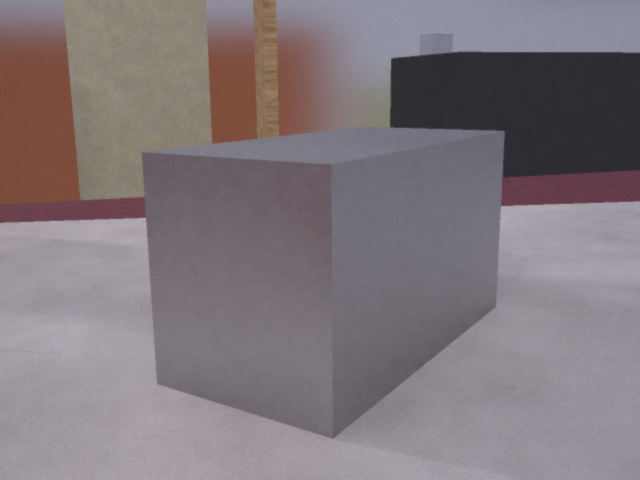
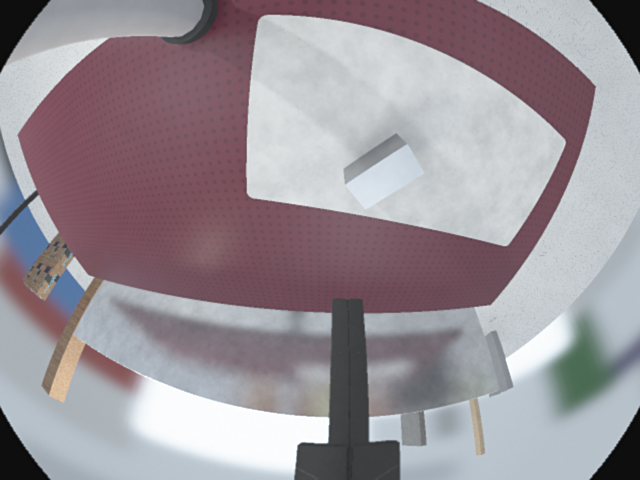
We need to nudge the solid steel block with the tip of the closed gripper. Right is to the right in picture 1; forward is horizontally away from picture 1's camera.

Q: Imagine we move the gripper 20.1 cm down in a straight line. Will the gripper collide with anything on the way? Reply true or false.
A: false
